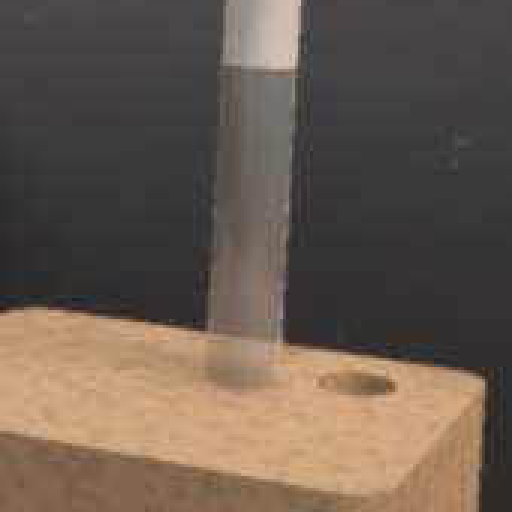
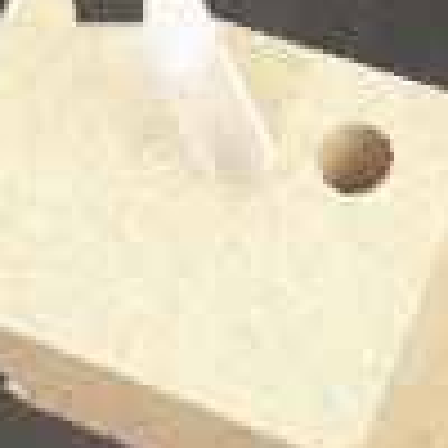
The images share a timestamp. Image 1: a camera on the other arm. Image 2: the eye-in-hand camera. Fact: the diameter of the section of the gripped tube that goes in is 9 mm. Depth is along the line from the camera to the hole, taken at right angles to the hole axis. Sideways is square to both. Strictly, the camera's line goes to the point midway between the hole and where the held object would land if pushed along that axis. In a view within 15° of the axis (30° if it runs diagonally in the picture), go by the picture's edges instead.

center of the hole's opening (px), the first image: (356, 383)
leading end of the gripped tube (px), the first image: (242, 378)
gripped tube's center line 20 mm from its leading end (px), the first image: (251, 216)
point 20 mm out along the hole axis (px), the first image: (366, 222)
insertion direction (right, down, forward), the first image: [-0.06, 1.00, 0.04]
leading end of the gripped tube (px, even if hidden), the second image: (245, 166)
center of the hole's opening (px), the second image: (354, 158)
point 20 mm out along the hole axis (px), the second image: (329, 96)
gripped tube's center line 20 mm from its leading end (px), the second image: (211, 105)
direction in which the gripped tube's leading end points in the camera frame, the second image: [0.23, 0.46, 0.86]
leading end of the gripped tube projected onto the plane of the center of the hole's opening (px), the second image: (245, 166)
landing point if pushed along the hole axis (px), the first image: (242, 379)
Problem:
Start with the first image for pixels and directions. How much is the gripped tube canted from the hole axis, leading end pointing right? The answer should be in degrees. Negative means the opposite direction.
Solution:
0.0
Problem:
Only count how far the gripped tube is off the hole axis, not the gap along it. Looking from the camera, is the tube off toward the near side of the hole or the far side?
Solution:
Near side
